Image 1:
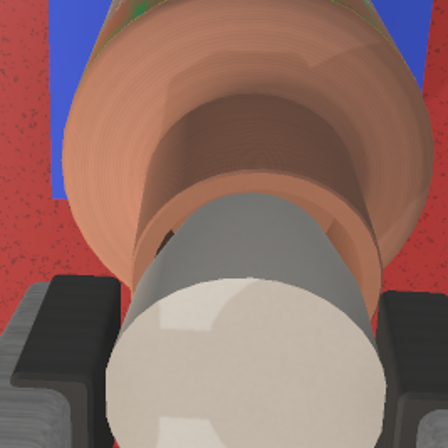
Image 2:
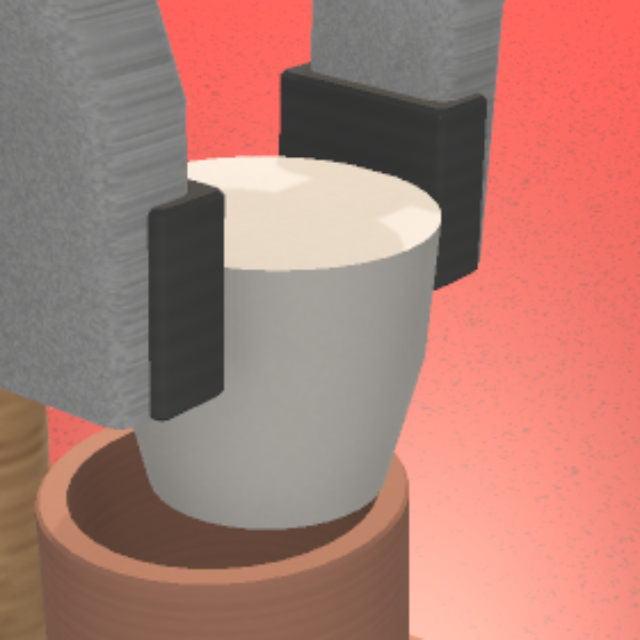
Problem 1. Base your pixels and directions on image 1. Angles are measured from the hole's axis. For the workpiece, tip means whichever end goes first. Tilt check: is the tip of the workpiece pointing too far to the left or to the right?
right
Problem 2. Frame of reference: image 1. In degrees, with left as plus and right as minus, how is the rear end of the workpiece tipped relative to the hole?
+3°
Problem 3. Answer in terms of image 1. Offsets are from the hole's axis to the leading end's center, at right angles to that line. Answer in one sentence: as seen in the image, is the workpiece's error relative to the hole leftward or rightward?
Its error is leftward.
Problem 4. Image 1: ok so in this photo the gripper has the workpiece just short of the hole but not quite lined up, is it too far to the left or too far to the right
too far to the left
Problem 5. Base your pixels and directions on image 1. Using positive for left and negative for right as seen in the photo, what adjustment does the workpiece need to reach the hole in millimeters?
-0.7 mm
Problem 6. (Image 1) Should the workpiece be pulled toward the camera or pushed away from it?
pushed
